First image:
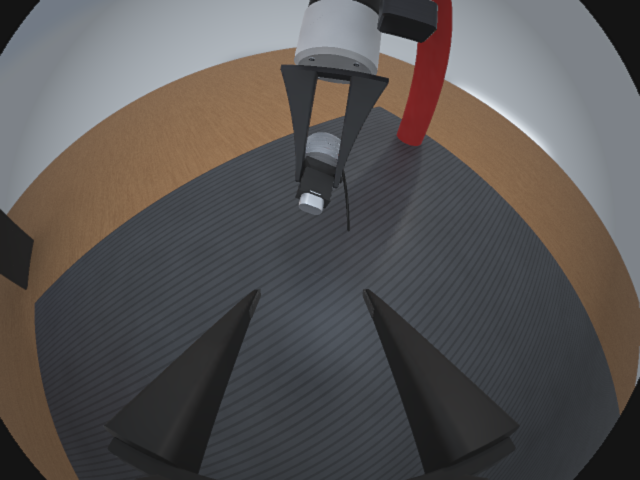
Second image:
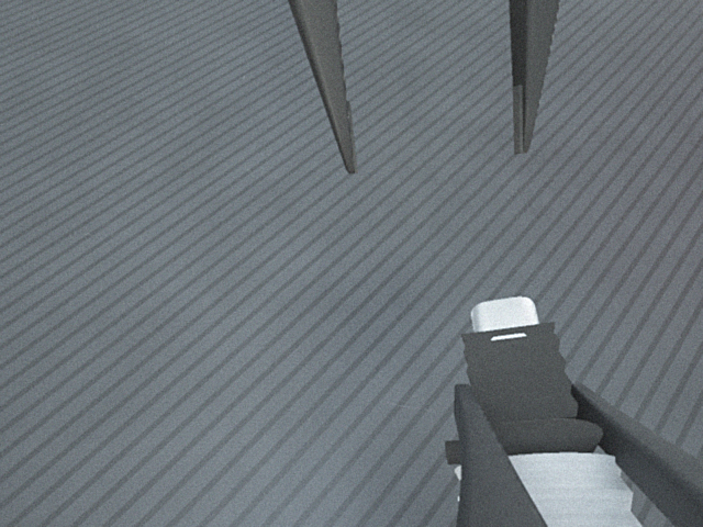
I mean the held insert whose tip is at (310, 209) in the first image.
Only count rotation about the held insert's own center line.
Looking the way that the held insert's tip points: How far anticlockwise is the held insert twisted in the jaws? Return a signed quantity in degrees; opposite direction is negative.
18.2
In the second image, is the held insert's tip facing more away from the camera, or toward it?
away
